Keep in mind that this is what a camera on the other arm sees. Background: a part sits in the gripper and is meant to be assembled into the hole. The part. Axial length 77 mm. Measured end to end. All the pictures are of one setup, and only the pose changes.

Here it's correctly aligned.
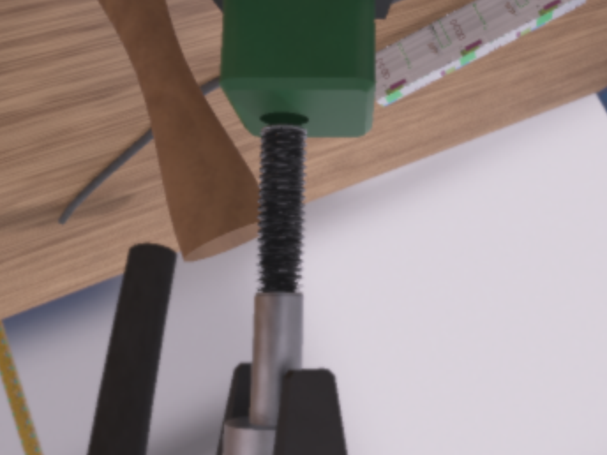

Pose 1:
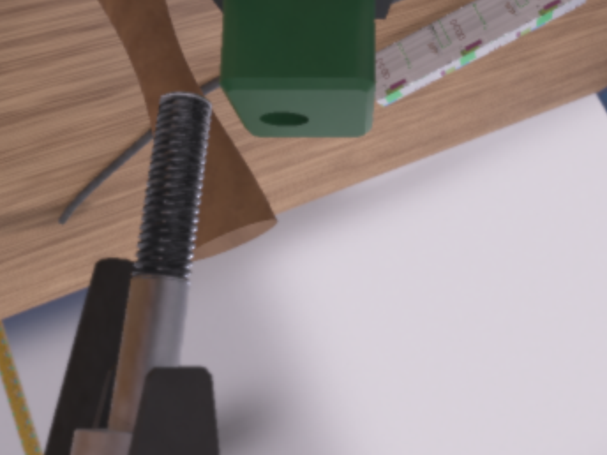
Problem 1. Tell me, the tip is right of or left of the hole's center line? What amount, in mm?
left, 23.1 mm
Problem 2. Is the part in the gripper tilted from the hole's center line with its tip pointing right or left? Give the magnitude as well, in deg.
right, 3°
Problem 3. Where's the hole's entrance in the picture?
[284, 119]
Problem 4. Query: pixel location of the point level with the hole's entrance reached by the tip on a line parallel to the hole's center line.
[186, 97]

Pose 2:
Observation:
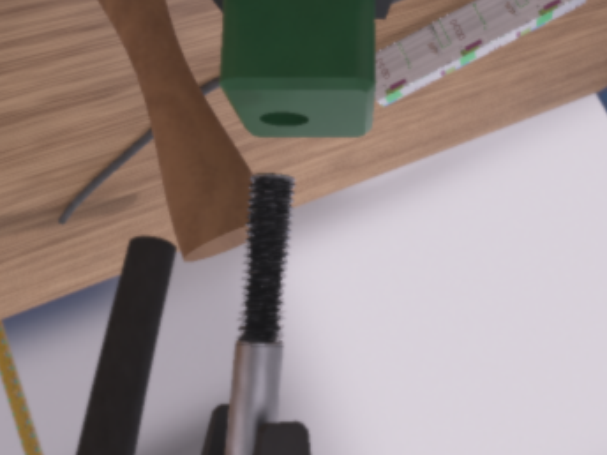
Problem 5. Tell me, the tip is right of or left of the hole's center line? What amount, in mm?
left, 2.3 mm
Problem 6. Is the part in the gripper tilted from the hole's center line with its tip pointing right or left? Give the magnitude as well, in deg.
right, 3°
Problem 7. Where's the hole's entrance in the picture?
[284, 119]
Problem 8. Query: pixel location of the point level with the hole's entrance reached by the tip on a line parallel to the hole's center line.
[274, 124]

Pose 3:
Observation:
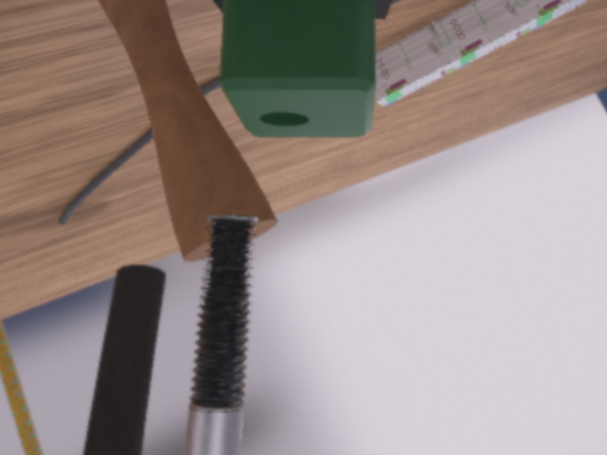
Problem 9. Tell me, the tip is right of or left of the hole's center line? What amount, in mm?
left, 11.3 mm
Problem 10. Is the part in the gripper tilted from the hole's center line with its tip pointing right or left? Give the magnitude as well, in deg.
right, 2°
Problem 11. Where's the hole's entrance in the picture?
[284, 119]
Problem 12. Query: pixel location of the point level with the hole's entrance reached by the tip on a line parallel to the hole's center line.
[237, 105]
